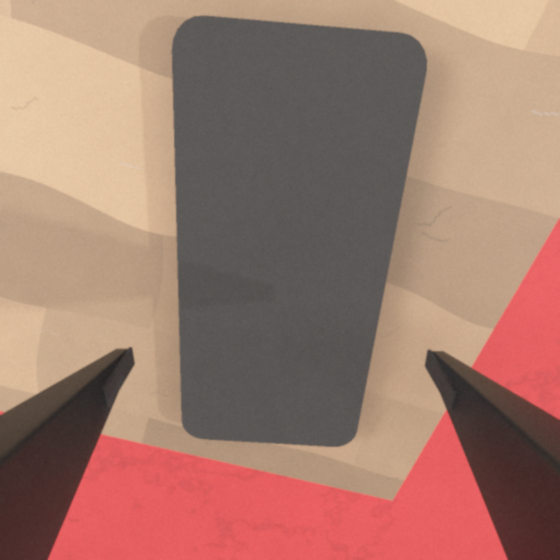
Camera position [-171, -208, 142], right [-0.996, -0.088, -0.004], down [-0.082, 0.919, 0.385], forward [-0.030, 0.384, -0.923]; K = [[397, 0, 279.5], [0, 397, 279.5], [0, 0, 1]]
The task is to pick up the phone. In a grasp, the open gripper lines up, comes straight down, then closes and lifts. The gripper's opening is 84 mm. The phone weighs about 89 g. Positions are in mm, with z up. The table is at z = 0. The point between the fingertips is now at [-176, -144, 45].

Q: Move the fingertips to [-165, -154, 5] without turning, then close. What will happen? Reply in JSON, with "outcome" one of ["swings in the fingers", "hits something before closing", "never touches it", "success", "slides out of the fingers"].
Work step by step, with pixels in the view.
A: Open fingertips: [140, 267] and [366, 269]
Their height above the table: 5 mm
Way in: a finger hits the phone at [372, 266].
Answer: {"outcome": "hits something before closing"}

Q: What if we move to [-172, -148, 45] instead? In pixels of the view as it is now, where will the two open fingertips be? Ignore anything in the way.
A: [121, 343] and [417, 345]

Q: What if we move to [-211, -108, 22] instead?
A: [252, 407] and [473, 409]

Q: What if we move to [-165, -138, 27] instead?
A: [123, 336] and [372, 338]
